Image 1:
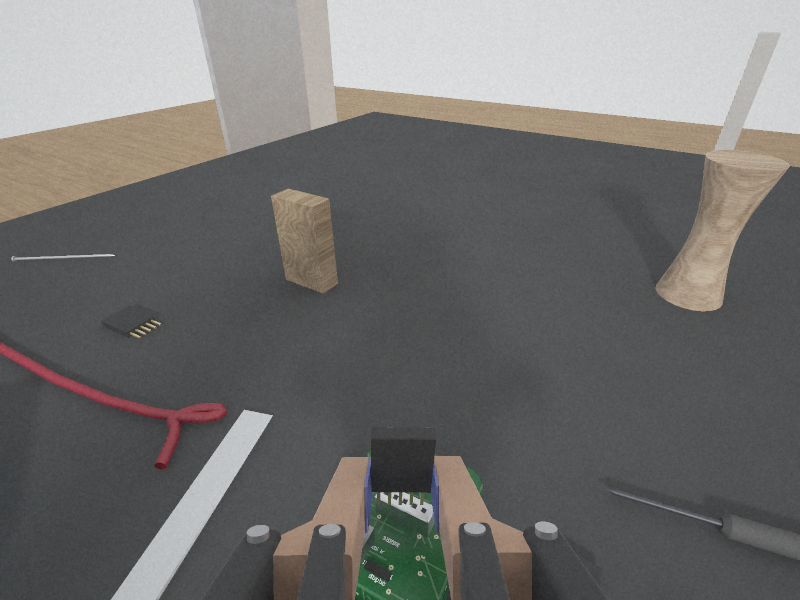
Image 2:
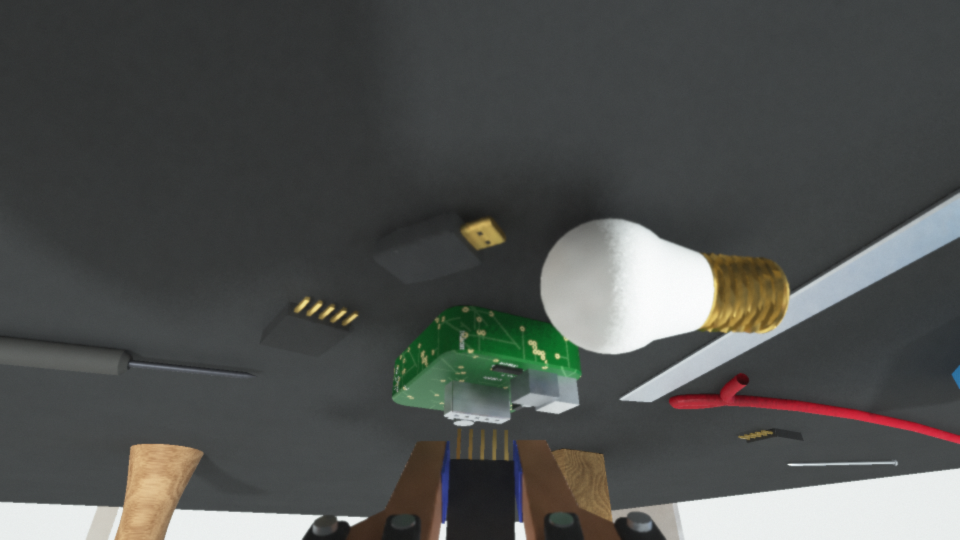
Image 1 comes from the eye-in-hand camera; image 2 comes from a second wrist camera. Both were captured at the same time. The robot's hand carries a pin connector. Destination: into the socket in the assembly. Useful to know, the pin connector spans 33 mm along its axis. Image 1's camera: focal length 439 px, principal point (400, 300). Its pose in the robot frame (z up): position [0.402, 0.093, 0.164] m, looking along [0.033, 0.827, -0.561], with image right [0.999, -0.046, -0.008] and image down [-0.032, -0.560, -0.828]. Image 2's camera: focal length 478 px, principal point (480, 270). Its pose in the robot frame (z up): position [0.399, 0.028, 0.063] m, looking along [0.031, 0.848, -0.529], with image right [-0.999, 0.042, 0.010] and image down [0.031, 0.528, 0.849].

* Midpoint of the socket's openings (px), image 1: (404, 501)
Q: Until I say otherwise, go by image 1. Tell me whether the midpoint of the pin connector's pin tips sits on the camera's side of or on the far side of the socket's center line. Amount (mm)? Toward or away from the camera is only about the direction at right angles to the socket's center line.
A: Camera's side, 3.4 mm
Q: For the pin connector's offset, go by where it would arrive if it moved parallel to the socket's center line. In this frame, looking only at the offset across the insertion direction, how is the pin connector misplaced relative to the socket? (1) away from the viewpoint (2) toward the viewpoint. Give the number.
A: 2
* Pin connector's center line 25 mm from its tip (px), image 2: (480, 524)
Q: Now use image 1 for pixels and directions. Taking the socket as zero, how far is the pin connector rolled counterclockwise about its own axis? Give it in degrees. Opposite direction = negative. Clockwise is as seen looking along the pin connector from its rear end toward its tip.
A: +28
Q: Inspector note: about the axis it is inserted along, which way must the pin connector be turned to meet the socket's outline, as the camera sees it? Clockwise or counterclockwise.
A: clockwise
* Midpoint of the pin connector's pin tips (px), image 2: (482, 429)
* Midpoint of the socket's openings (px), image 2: (477, 418)
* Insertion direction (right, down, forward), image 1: [0.01, 0.83, 0.56]
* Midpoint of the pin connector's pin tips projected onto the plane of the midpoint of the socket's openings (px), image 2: (482, 415)
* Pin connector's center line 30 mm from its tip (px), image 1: (403, 440)
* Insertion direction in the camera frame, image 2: [-0.01, -0.85, 0.53]
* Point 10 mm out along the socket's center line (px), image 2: (477, 452)
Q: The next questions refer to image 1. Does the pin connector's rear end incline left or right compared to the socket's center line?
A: Right
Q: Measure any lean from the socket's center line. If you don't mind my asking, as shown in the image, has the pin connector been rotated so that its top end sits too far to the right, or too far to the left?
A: Its top end sits 2° too far to the right.
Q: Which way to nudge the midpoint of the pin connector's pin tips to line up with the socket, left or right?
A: Right
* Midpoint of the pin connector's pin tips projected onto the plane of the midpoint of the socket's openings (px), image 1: (400, 510)
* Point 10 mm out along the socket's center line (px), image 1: (404, 483)
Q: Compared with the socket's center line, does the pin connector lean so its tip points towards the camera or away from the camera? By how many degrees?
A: Towards, 3°
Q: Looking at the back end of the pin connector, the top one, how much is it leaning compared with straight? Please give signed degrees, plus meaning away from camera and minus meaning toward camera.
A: +3°
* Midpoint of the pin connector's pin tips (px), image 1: (400, 503)
